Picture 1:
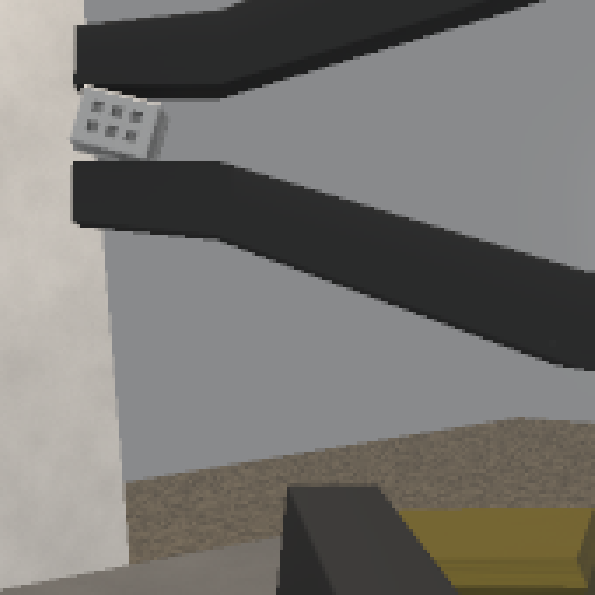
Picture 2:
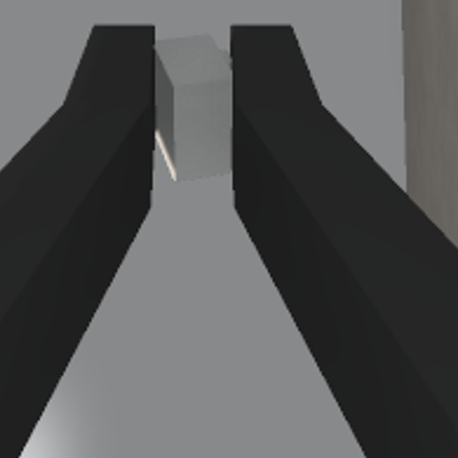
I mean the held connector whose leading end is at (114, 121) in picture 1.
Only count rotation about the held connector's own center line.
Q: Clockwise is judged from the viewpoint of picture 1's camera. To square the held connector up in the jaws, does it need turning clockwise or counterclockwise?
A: counterclockwise
